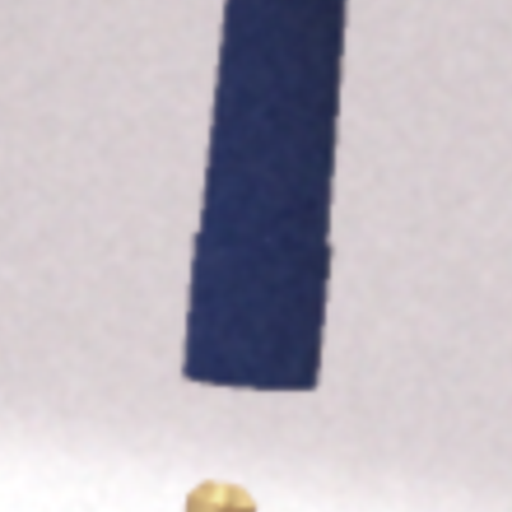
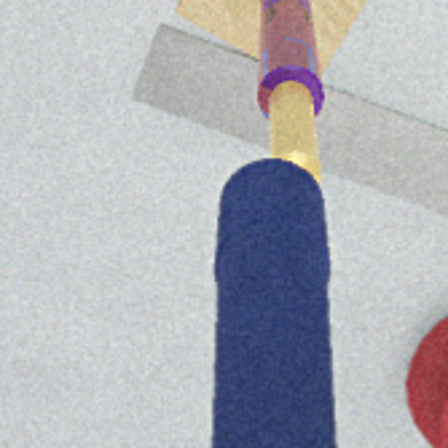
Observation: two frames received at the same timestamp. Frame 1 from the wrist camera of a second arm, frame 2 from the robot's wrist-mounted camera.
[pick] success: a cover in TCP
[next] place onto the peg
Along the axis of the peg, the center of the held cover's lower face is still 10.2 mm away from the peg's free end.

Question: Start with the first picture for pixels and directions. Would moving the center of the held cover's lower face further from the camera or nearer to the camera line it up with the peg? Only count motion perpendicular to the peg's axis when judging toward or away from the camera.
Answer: Nearer
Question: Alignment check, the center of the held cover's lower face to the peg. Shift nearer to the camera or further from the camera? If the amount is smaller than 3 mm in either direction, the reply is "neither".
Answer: Nearer
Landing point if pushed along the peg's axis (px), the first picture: [233, 481]
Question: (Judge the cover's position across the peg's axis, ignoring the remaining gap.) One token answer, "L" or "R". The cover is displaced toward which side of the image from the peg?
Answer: R
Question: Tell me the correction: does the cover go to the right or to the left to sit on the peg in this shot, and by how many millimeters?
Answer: To the left, 1 millimeter
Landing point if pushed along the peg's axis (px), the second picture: [271, 171]
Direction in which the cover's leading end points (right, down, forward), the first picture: [-0.09, 0.96, 0.25]
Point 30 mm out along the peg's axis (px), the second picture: [303, 299]
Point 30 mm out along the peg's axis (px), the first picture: [274, 185]
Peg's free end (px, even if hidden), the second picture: [295, 181]
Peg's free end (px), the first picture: [224, 484]
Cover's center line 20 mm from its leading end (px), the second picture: [272, 299]
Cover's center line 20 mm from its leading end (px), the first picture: [268, 183]
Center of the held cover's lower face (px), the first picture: [249, 383]
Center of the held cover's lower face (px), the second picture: [271, 204]
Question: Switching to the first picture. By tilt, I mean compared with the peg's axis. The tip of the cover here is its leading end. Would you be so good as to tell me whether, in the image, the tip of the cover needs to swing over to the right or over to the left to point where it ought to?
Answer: It needs to swing 4° over to the left.
